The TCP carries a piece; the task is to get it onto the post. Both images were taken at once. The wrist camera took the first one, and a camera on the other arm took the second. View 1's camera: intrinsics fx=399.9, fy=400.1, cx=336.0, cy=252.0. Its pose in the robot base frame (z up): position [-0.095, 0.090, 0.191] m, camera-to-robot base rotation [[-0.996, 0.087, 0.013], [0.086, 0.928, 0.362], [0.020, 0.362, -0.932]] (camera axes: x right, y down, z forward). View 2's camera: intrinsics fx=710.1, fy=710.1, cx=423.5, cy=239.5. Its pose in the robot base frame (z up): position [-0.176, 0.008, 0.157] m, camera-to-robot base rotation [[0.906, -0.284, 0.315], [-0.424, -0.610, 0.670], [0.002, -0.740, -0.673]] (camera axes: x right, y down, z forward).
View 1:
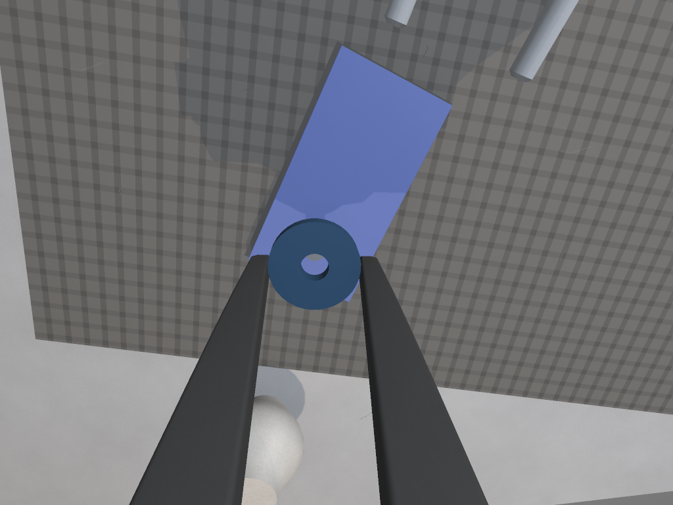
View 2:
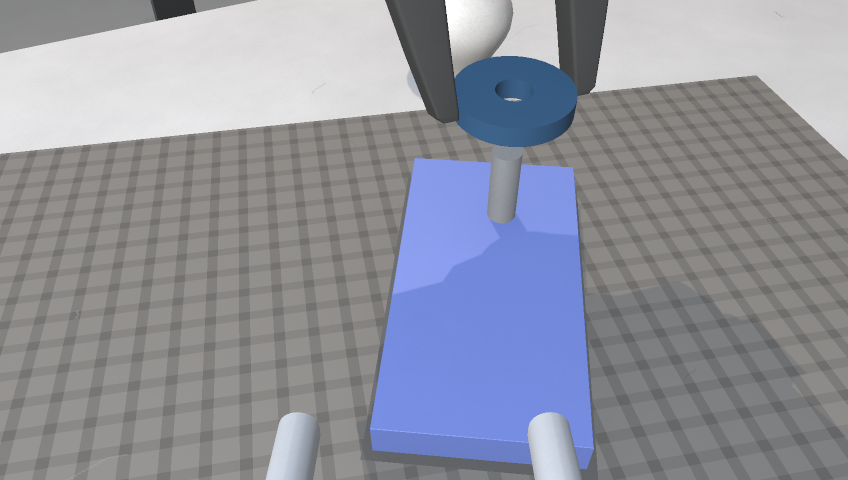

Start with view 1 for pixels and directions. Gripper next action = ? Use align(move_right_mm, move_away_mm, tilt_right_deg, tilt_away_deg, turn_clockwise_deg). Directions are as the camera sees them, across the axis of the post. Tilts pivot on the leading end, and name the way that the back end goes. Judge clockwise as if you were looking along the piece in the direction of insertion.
align(0.1, 0.1, 0, 0, 0)
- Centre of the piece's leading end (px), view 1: (314, 261)
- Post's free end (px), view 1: (314, 250)
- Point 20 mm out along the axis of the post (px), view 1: (314, 267)
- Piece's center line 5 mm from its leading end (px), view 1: (314, 266)
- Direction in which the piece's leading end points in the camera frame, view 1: [-0.05, -0.30, 0.95]
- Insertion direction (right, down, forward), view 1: [-0.05, -0.30, 0.95]
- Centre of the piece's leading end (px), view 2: (512, 109)
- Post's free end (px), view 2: (507, 150)
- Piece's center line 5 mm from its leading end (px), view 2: (513, 93)
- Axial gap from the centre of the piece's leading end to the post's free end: 14.4 mm
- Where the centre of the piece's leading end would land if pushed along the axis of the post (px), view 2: (507, 151)
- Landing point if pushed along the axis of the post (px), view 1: (314, 250)
